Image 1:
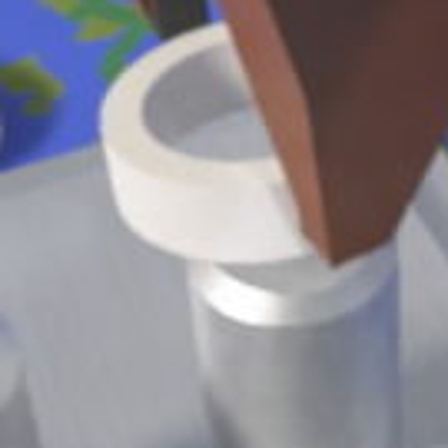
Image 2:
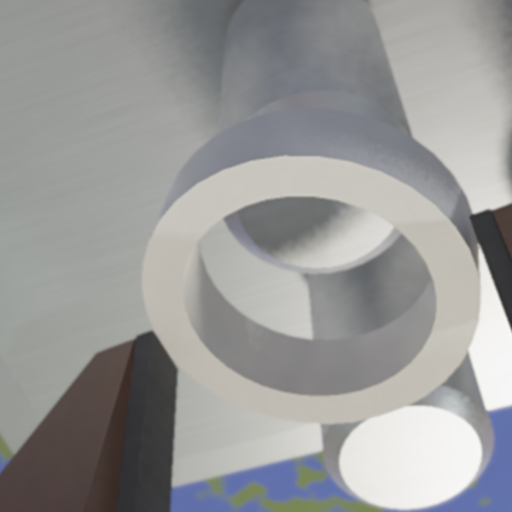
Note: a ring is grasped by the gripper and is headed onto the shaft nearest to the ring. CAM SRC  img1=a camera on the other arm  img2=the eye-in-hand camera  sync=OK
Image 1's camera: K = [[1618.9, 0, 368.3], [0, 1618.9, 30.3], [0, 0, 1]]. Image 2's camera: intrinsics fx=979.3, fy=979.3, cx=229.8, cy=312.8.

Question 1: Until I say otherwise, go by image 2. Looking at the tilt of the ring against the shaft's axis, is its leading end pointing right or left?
Right
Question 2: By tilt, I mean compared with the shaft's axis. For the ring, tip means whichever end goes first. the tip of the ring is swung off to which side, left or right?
right
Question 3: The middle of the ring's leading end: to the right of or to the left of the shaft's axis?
Left
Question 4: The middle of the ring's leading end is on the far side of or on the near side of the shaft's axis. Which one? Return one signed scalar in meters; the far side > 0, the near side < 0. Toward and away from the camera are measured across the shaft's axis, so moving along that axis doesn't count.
+0.0012
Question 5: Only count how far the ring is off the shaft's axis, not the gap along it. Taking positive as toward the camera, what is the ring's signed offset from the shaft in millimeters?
-1.2 mm
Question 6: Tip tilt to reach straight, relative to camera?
3° away from the camera.
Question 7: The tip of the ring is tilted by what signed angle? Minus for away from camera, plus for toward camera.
+3°
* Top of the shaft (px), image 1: (291, 230)
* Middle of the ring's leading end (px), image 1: (272, 167)
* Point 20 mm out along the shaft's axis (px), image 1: (280, 72)
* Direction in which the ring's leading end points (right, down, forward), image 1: [0.10, 0.87, 0.49]
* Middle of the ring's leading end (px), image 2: (316, 249)
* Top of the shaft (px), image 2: (319, 196)
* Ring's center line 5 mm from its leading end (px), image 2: (310, 281)
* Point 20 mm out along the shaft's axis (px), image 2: (333, 311)
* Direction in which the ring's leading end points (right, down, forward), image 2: [0.16, -0.63, 0.76]
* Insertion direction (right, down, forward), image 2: [0.02, -0.58, 0.82]
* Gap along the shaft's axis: 0.0079 m
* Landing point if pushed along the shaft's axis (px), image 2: (311, 208)
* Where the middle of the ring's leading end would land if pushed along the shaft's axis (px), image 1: (277, 226)
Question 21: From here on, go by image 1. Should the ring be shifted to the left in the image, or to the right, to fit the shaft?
It should be shifted to the right.
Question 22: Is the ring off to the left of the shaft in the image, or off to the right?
It's off to the left.
